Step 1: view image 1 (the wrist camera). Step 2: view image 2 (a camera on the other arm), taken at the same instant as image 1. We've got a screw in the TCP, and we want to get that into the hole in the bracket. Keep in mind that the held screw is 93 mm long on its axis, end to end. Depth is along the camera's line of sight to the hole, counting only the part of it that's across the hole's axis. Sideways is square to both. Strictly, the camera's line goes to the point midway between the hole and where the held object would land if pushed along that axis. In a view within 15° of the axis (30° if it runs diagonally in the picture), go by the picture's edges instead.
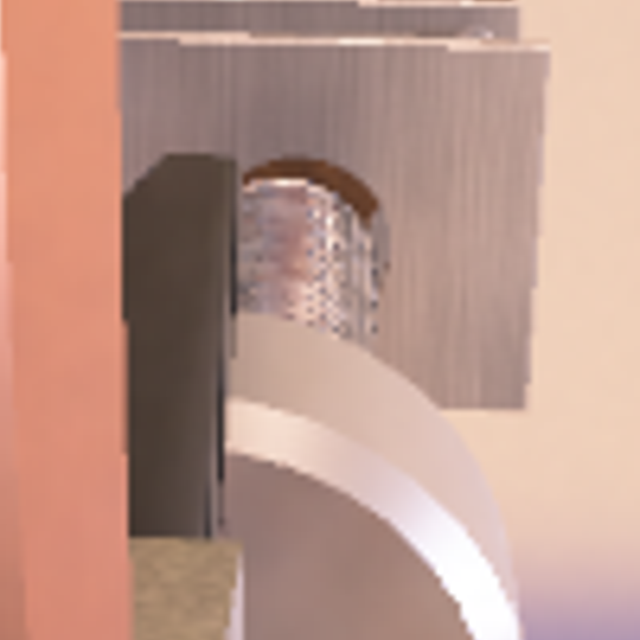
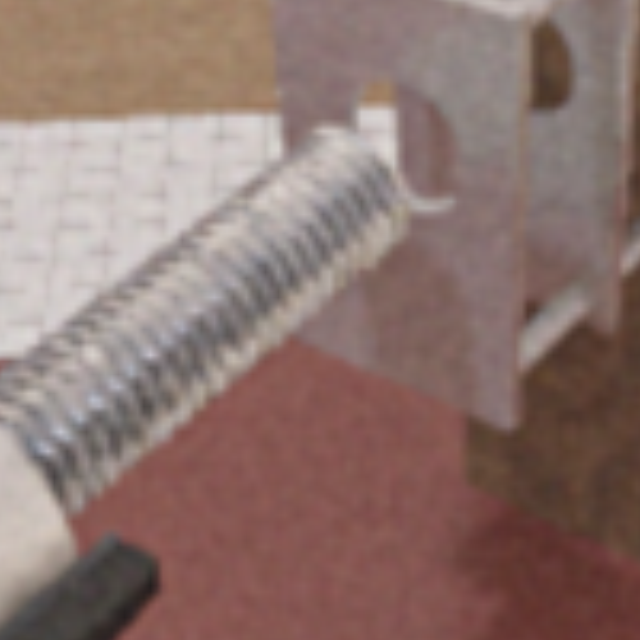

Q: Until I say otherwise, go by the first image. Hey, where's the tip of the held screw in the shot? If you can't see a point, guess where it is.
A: (282, 268)
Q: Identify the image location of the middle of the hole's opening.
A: (298, 248)
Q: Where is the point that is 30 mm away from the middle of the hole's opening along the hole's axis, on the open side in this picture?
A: (292, 342)
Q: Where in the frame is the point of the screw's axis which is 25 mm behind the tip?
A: (265, 344)
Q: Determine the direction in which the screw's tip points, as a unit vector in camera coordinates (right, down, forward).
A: [0.01, -0.33, 0.94]
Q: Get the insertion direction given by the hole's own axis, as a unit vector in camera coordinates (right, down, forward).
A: [-0.03, -0.36, 0.93]
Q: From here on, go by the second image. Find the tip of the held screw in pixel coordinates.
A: (356, 187)
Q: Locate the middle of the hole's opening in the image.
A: (404, 147)
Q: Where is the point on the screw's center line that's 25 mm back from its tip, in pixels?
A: (240, 280)
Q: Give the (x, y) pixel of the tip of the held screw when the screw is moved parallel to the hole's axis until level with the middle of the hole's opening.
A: (399, 154)
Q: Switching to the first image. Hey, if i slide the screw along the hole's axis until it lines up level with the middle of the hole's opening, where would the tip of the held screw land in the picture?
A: (284, 240)
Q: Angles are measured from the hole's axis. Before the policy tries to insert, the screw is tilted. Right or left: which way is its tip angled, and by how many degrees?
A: Right, 2 degrees
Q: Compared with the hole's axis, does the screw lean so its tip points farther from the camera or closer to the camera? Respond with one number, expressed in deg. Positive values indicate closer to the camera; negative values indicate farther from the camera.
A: -1
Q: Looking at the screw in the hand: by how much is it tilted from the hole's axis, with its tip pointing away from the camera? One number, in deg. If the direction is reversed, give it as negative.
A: 1
